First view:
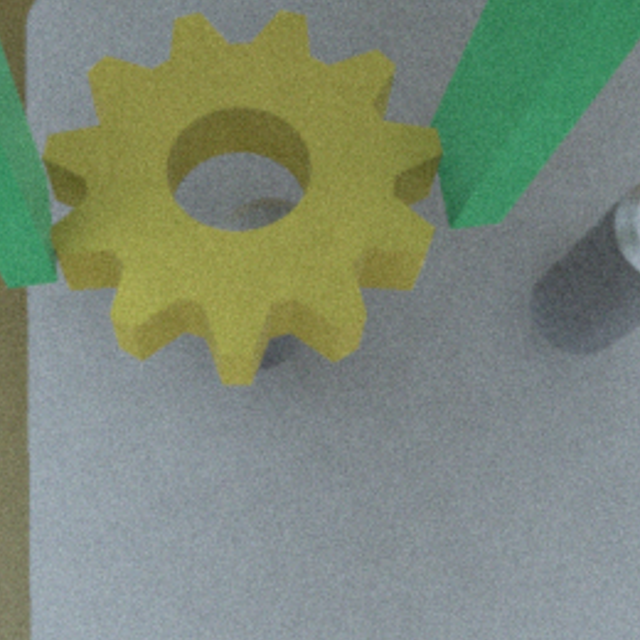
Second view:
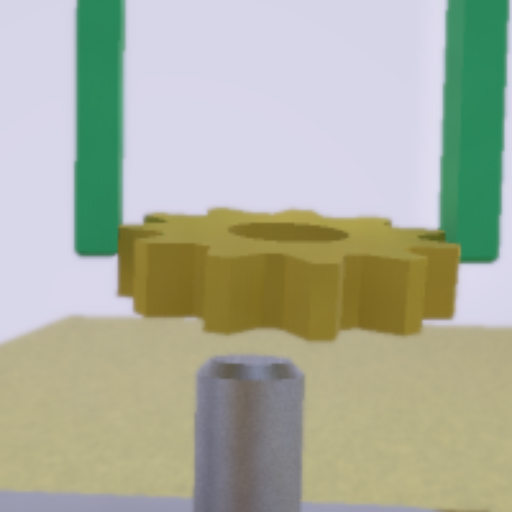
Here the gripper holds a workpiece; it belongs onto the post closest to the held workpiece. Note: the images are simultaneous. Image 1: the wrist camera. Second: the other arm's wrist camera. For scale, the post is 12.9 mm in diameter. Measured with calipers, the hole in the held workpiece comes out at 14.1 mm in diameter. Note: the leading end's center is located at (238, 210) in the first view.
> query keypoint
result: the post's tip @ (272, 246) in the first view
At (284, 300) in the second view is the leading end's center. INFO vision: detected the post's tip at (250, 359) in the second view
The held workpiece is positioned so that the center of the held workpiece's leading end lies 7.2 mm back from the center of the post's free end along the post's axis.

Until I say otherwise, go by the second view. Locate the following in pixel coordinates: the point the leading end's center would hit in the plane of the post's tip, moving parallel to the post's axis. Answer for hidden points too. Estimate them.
(282, 361)

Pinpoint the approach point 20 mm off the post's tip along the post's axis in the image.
(253, 190)

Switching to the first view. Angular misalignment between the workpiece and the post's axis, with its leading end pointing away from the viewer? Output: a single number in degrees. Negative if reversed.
-7.4

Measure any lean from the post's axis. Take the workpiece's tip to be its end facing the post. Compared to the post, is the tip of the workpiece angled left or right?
Right.

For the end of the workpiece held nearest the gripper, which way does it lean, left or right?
left

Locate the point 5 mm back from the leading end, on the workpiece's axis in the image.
(238, 184)

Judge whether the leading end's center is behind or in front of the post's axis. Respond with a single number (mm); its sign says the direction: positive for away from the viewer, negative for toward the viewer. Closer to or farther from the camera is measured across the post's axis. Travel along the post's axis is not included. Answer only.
1

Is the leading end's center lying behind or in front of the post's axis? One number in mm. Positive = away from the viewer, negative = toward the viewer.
1

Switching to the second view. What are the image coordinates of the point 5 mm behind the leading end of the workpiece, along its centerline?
(286, 258)

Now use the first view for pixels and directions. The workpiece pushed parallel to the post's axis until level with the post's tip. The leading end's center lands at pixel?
(236, 235)

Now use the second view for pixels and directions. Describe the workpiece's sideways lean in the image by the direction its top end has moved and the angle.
Right, 1.7°

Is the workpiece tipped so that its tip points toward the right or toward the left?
Its tip points toward the left.
